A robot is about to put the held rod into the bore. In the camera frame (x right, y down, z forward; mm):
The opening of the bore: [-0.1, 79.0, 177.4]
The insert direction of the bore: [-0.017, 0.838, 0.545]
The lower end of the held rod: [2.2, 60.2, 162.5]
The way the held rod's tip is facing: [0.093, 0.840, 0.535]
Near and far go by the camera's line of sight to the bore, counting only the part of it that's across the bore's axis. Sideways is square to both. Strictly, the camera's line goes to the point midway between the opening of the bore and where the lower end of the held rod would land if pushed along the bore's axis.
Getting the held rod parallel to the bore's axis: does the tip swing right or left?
left

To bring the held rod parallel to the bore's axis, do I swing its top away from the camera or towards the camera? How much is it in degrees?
0 deg

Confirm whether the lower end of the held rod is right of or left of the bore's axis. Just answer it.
right

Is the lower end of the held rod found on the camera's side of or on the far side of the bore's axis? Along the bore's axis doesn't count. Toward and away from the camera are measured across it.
camera's side
